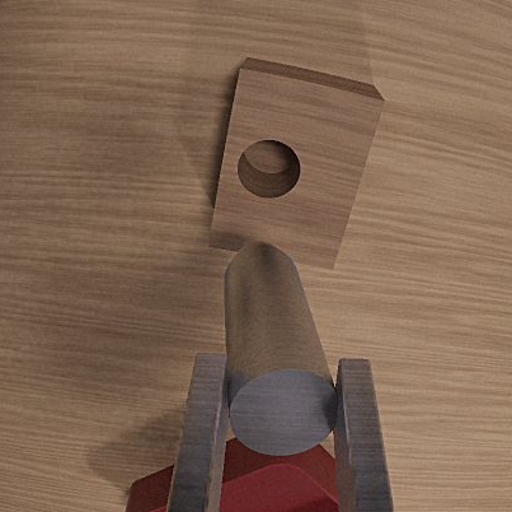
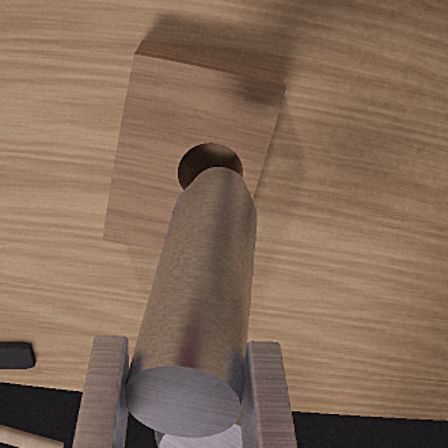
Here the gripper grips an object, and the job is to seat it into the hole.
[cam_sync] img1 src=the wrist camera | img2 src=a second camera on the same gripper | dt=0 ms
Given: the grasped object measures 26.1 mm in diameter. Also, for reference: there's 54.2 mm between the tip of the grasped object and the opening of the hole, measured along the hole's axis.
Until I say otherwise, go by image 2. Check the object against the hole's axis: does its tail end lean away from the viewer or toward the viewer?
away

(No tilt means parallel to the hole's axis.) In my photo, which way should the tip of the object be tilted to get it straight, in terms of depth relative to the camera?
Away from the camera

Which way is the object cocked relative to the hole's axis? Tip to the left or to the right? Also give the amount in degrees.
right, 8°

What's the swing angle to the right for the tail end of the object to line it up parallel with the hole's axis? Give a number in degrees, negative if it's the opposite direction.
8

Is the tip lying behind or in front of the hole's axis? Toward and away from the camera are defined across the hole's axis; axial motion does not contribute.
in front

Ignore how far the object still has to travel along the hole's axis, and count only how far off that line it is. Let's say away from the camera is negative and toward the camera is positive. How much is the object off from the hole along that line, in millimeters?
+16.7 mm

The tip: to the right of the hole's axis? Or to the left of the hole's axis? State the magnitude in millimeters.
right, 3.2 mm
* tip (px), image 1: (258, 263)
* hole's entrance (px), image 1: (268, 169)
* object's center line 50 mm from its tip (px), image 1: (270, 331)
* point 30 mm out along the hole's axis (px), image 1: (265, 195)
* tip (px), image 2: (220, 190)
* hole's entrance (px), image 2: (210, 173)
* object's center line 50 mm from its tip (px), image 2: (202, 289)
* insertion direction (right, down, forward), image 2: [-0.03, -0.62, 0.78]
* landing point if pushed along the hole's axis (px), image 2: (215, 136)
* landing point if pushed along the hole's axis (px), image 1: (265, 203)

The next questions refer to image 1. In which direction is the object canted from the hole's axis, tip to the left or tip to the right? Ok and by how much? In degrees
left, 6°
